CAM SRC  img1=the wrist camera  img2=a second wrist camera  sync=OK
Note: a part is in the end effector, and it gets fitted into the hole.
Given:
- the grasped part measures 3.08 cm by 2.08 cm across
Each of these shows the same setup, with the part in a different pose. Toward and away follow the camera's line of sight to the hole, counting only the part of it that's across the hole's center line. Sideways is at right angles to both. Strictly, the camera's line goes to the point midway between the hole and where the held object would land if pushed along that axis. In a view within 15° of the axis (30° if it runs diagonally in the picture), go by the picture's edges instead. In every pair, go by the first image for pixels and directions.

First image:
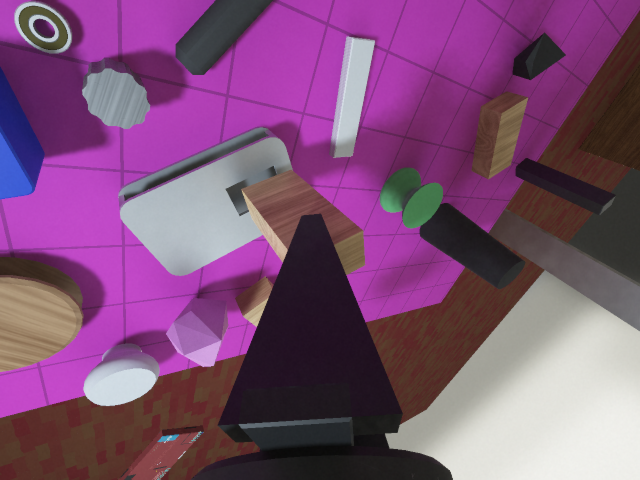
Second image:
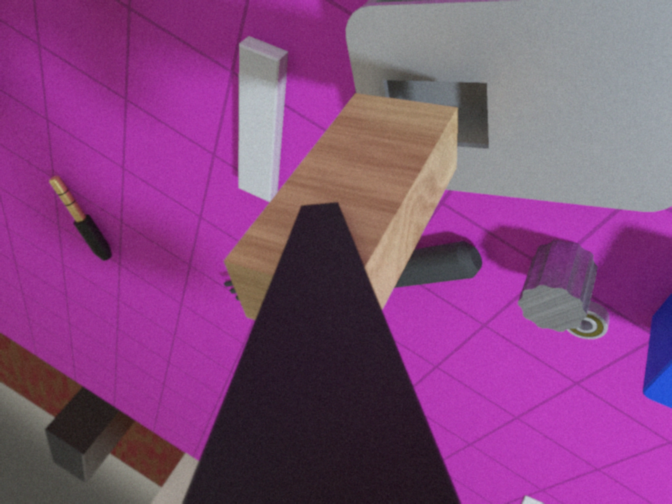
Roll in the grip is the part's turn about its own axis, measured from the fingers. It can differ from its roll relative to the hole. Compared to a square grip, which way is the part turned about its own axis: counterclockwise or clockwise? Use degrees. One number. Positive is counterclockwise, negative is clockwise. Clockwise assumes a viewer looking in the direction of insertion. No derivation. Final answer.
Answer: 1
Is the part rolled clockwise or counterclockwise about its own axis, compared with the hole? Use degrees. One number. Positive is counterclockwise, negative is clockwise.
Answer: -5
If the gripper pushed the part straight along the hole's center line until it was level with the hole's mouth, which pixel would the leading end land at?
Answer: (265, 187)
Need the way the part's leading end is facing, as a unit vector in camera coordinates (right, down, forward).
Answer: [-0.49, -0.52, 0.70]

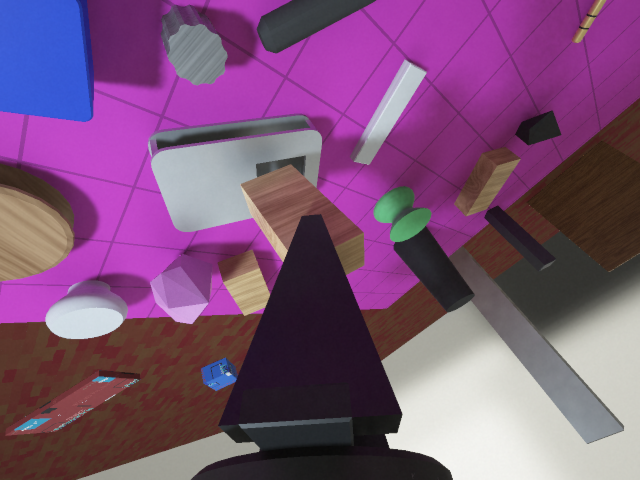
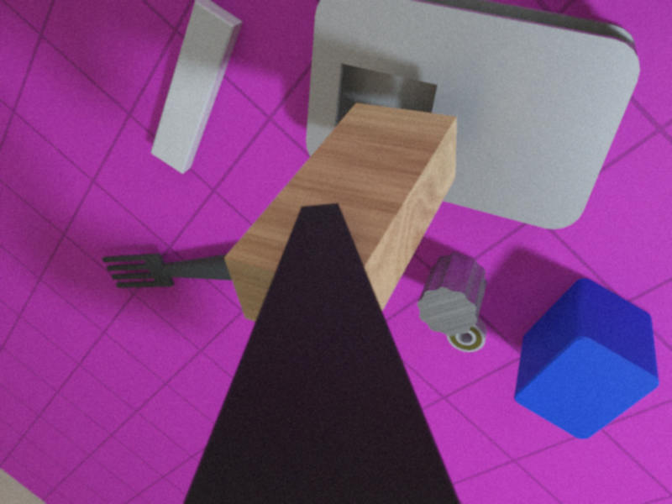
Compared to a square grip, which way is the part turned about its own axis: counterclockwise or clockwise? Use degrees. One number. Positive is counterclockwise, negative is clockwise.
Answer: 2
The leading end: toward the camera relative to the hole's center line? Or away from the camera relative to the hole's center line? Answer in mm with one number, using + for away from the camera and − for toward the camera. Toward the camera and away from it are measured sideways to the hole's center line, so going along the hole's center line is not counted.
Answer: -6.8
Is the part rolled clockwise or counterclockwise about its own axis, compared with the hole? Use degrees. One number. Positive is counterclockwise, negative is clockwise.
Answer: 9
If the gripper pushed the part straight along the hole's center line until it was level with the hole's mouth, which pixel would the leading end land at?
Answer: (262, 173)
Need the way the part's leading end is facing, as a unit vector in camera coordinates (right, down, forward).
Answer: [-0.49, -0.57, 0.66]
